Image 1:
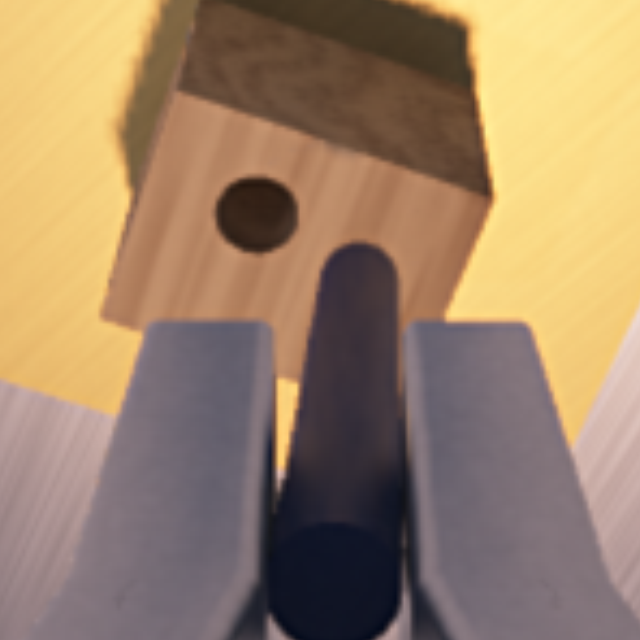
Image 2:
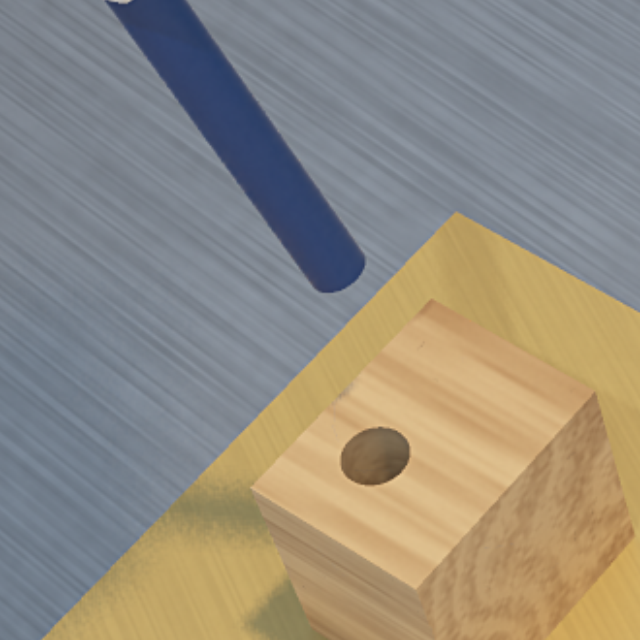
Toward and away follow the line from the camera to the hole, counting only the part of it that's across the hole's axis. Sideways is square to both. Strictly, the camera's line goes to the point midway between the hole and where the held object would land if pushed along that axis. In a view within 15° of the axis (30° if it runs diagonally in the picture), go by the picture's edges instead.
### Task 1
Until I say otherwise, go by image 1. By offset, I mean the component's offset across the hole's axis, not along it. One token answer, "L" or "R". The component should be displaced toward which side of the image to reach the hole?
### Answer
L
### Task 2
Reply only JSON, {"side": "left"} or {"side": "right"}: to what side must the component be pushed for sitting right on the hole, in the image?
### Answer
{"side": "left"}
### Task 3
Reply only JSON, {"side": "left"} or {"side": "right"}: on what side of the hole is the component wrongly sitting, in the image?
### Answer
{"side": "right"}
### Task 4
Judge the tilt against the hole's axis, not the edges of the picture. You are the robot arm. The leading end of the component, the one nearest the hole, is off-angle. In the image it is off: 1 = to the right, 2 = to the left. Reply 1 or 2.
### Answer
1
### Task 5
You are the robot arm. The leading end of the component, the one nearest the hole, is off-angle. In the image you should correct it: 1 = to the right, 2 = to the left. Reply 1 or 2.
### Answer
2
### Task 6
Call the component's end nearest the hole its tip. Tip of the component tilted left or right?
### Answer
Right
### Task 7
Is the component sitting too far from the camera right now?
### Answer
No
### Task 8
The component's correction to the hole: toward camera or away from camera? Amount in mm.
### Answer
Away from camera, 3.8 mm.
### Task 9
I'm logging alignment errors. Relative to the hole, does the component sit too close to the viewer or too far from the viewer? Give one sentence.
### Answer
It sits too close to the viewer.
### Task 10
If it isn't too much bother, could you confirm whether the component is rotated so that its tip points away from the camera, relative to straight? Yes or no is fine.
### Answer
Yes
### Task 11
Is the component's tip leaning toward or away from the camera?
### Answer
It's leaning away from the camera.
